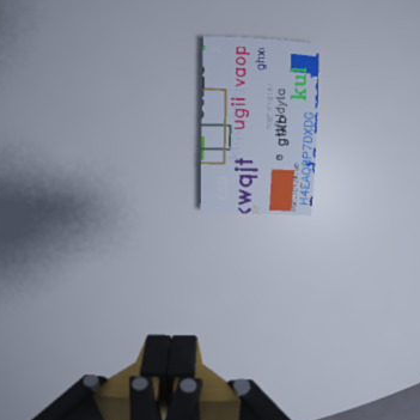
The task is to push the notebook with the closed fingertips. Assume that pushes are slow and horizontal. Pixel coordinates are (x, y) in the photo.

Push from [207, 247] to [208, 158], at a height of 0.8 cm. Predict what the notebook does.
It slides, and turns clockwise by about 15° (seen from above).

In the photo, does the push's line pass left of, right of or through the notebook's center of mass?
Left of it

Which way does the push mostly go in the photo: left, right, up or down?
up
